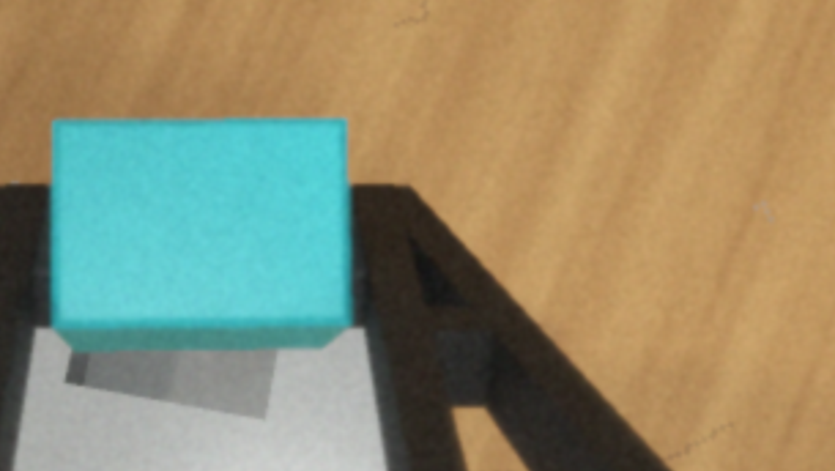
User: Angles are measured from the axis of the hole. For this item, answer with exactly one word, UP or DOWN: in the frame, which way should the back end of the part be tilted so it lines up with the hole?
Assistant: UP

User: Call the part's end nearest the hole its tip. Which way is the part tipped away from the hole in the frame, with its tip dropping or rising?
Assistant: rising

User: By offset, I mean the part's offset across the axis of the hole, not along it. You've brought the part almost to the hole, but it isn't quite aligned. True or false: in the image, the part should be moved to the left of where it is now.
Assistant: True

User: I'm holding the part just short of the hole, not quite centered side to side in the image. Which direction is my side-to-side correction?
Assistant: Leftward.

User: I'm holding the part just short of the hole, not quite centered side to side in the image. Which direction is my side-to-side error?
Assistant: Rightward.

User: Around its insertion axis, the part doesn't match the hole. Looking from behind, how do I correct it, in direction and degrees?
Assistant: Clockwise by 11°

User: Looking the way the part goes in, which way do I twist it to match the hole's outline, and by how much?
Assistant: Clockwise, 11°

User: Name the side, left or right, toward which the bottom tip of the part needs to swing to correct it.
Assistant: right

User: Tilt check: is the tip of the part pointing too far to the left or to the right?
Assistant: left
